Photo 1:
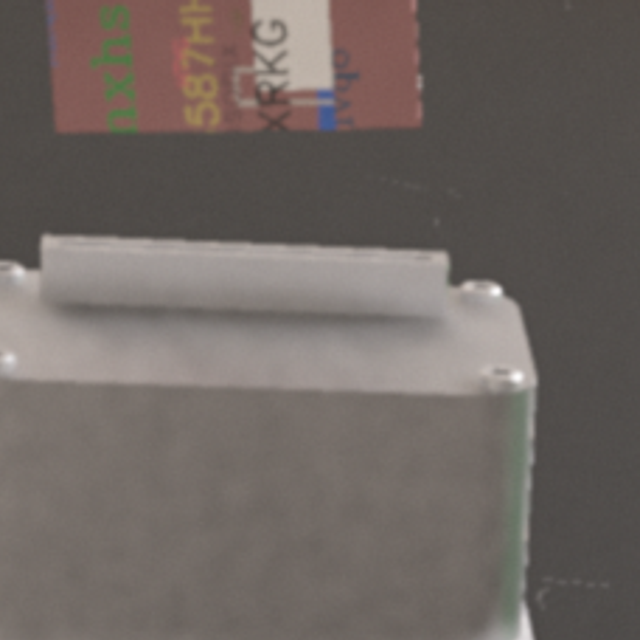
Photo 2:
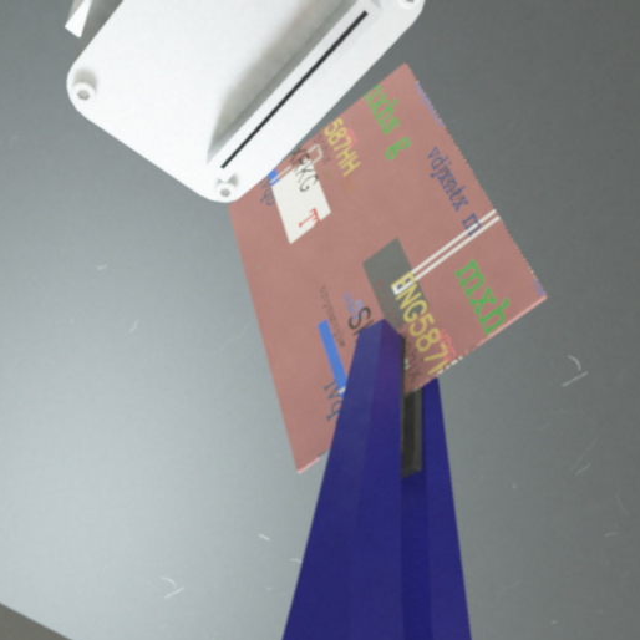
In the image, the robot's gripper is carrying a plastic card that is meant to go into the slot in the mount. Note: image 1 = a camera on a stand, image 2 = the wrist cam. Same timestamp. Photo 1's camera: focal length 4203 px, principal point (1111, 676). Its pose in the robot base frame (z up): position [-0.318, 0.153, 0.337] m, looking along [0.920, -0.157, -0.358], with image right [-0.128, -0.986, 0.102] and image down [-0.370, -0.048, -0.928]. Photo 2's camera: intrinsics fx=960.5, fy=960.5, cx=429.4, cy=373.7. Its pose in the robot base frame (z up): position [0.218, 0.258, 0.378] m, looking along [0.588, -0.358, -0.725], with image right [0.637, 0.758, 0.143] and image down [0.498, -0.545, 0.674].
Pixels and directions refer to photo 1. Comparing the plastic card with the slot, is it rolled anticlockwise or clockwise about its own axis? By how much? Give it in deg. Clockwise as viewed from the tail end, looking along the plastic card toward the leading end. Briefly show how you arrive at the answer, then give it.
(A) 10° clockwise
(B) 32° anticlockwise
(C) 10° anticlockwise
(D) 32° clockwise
Across its leading end, its midline runs from (66, 132) to (411, 127)
Matched to the slot, that would run from (62, 137) to (413, 123)
So it's rolled about 10° clockwise
Final answer: A
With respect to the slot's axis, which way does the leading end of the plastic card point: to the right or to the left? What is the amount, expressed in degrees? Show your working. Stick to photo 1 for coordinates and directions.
Leading end at (239, 130)
10 mm back along its center line: (234, 62)
If it were straight, that would be at (241, 64)
The difference has a component of 6.2 px to the left
At about 6.89 px/mm, that's 6.2 / 6.89 = 0.9 mm
Its tail end leans asin(0.9 / 10) = 5° that way, so its leading end points to the right
Final answer: 5° right
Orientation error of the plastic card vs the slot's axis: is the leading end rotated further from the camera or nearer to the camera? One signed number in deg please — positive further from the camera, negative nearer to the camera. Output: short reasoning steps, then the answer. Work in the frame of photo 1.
Leading end at (239, 130)
10 mm back along its center line: (234, 62)
If it were straight, that would be at (241, 64)
The difference has a component of 2.0 px further from the camera
At about 1.62 px/mm, that's 2.0 / 1.62 = 1.2 mm
Its tail end leans asin(1.2 / 10) = 7° that way, so its leading end points nearer to the camera
Final answer: -7
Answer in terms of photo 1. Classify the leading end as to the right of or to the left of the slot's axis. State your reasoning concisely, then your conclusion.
Leading end at (239, 130), slot at (246, 250)
Gap along the axis ≈ 16.8 mm
Pushed straight in, it lands at (236, 239)
Its miss has a component of 10.9 px to the left
Scale that way ≈ 6.82 px/mm
Offset = 10.9 / 6.82 = 1.6 mm
Final answer: Left
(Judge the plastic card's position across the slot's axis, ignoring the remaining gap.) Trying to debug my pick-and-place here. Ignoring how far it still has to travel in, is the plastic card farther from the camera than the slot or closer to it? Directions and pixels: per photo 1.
Farther
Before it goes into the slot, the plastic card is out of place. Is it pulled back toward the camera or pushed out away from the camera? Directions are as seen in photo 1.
Pushed out
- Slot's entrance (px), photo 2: (290, 93)
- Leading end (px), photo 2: (315, 136)
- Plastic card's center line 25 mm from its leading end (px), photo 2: (339, 195)
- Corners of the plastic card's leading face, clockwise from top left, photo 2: (231, 202), (400, 65), (402, 68), (234, 204)
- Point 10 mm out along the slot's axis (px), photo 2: (292, 113)
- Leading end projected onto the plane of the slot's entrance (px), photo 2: (311, 103)
